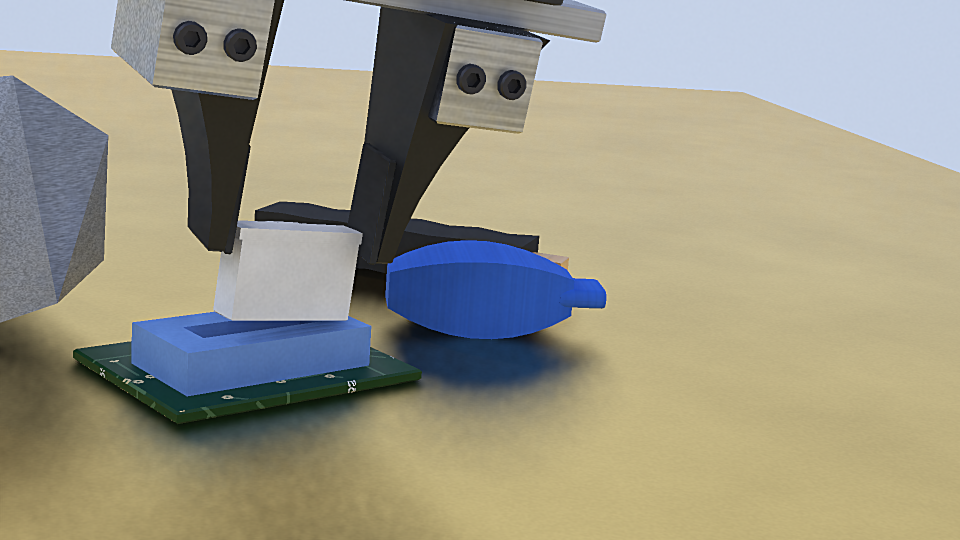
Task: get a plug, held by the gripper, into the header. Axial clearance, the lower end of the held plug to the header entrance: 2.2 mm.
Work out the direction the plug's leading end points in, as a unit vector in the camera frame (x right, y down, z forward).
[-0.16, 0.97, 0.16]
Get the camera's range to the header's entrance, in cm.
26.3 cm
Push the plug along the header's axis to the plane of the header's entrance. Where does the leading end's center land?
[280, 328]
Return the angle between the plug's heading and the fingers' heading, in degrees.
6°
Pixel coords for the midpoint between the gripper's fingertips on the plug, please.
[290, 248]
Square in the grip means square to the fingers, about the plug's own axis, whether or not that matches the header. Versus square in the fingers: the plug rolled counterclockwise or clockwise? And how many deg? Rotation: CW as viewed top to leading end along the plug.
counterclockwise, 11°
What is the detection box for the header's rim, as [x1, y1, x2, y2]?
[182, 311, 321, 338]
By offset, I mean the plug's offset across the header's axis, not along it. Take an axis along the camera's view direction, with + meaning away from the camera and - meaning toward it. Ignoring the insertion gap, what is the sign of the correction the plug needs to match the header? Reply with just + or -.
+
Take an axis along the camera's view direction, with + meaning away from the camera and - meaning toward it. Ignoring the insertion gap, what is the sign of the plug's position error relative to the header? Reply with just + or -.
-
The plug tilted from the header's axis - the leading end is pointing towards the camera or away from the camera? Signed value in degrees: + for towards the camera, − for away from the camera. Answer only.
3
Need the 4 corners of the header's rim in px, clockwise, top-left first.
[182, 327], [300, 311], [321, 321], [203, 338]
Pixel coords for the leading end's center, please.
[281, 316]
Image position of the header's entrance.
[253, 324]
